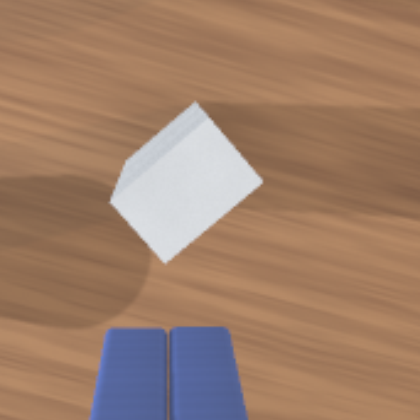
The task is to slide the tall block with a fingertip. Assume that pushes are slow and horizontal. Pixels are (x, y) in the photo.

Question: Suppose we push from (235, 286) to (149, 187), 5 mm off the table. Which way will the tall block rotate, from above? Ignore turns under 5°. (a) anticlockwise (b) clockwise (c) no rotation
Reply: b
